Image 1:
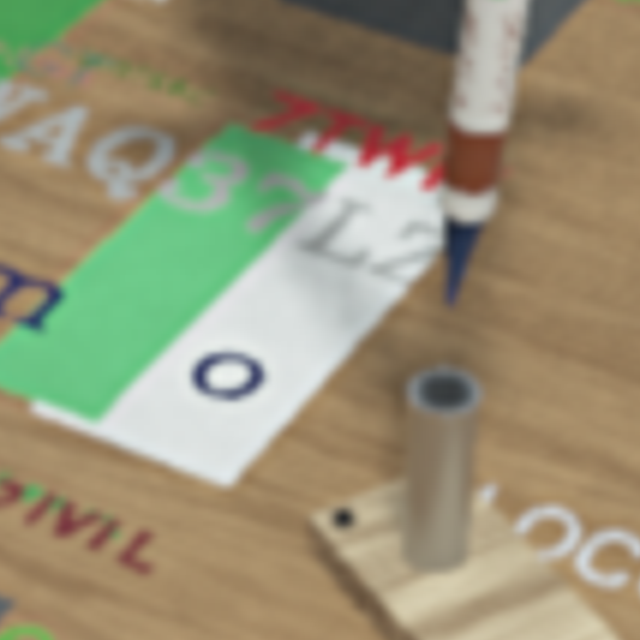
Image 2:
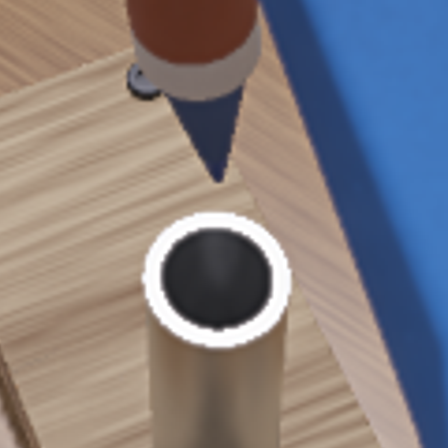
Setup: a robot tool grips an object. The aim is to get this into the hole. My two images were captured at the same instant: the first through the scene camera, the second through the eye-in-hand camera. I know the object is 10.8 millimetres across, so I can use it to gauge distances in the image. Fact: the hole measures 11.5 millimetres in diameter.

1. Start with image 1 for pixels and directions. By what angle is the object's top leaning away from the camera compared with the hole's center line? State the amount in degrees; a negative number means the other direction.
1

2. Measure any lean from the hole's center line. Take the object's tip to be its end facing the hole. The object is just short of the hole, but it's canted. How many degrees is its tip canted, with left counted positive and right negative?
+4°

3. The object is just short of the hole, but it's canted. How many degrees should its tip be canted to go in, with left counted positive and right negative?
-4°
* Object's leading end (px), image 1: (449, 305)
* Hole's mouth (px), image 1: (444, 391)
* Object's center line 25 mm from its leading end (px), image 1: (466, 199)
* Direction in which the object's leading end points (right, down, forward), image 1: [-0.11, 0.77, 0.63]
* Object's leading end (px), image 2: (218, 178)
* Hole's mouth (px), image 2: (216, 278)
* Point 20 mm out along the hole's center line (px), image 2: (217, 183)
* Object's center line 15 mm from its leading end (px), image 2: (205, 97)
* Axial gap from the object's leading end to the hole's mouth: 21.3 mm
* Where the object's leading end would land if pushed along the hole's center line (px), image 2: (217, 279)
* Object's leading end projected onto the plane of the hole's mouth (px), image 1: (444, 390)
